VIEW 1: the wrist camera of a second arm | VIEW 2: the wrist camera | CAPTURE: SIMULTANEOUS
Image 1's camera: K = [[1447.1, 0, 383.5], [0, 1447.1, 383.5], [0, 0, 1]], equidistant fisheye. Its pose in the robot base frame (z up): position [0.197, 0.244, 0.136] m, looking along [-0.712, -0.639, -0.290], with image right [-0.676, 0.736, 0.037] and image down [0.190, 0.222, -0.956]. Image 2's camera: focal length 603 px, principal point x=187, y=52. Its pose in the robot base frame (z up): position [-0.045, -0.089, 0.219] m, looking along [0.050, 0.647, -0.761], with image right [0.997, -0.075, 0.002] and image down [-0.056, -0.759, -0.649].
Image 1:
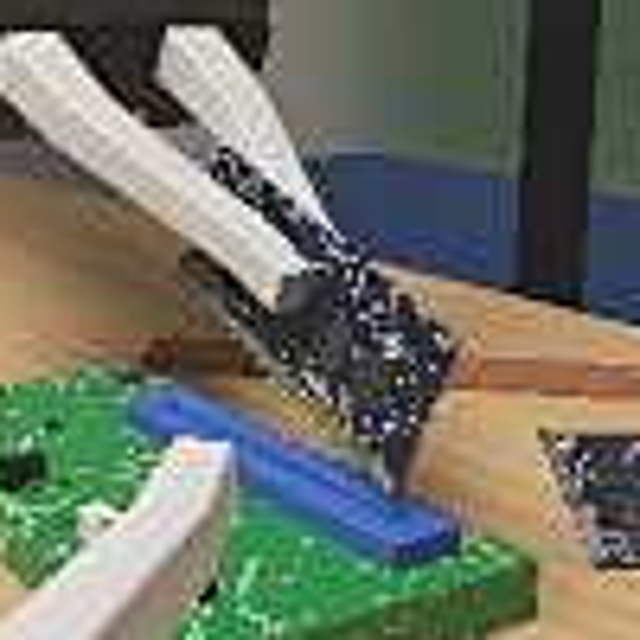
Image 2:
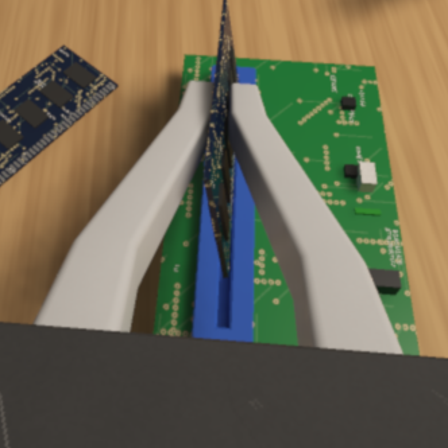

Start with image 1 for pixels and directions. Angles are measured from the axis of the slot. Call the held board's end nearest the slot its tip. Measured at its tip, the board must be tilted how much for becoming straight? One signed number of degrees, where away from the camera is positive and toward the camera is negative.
-8°
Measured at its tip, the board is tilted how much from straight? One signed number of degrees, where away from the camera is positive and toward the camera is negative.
+8°
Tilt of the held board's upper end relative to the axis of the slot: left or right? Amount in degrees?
19° right
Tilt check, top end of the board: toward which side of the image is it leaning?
Right
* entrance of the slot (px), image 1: x=274, y=454
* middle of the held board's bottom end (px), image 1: x=274, y=376
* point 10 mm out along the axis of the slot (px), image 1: x=275, y=414
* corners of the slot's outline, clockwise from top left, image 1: x=163, y=402, x=175, y=400, x=413, y=519, x=399, y=523
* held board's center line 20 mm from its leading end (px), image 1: x=304, y=299
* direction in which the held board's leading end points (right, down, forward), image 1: [-0.36, 0.85, 0.38]
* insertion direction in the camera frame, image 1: [-0.04, 0.96, 0.29]
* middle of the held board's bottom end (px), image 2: x=232, y=159
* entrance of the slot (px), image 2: x=228, y=185
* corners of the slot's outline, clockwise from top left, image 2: x=228, y=80, x=237, y=80, x=229, y=326, x=216, y=325
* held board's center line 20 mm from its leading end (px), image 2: x=224, y=112
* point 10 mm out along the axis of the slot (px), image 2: x=230, y=171
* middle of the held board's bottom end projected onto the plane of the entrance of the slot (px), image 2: x=229, y=186
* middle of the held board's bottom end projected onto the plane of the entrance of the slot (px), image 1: x=273, y=454
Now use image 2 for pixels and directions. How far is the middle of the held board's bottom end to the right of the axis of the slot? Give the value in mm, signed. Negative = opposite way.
+0.2
